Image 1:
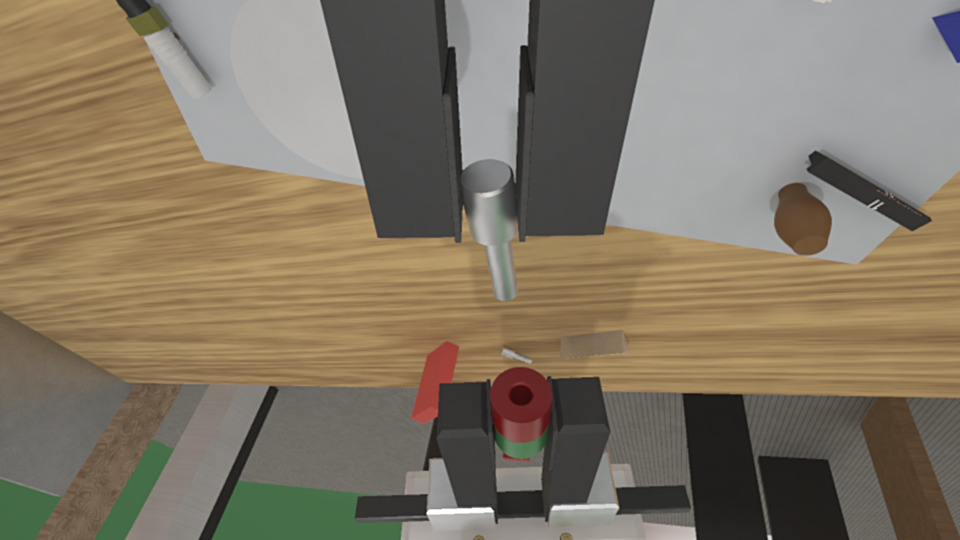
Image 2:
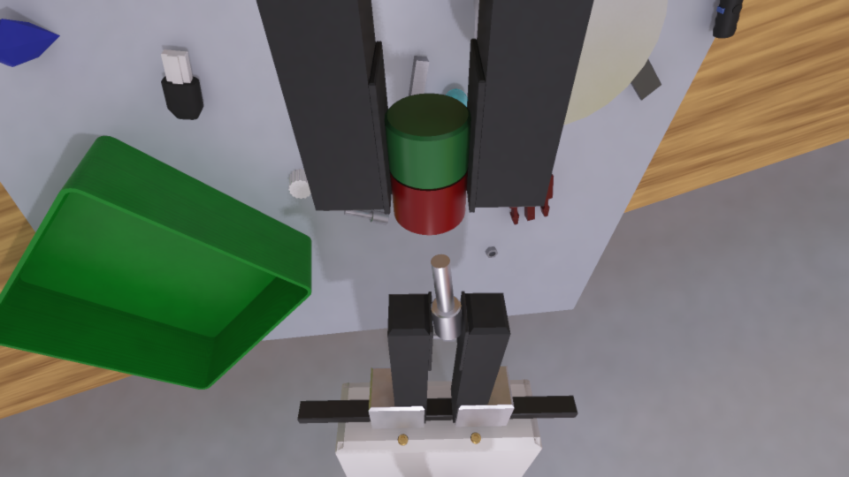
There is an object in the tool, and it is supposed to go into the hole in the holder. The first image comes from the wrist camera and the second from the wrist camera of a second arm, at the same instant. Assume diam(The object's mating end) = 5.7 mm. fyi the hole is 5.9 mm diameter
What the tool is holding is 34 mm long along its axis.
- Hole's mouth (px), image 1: (520, 393)
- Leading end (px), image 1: (505, 290)
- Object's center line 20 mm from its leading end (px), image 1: (495, 231)
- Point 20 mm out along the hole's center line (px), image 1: (521, 352)
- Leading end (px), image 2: (440, 261)
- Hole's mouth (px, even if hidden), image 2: (429, 209)
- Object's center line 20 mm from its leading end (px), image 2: (445, 303)
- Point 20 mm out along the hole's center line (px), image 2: (430, 266)
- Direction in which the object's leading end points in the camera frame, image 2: [-0.11, -0.72, -0.69]
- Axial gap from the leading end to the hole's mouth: 30.1 mm
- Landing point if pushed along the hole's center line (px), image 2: (440, 180)
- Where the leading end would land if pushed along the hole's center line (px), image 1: (507, 360)
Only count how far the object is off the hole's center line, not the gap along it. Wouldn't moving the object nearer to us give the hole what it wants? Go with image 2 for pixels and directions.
Yes
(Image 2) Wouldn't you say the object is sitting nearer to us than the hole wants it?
No
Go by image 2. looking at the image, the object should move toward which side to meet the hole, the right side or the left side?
the left side
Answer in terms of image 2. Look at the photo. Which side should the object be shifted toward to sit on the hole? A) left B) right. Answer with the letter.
A
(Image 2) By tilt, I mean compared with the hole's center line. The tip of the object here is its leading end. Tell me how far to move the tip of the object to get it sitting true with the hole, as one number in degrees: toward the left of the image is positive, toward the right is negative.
-5°
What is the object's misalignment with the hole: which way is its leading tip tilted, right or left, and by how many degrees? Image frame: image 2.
Left, 5 degrees
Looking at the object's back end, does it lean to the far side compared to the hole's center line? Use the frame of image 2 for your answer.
No
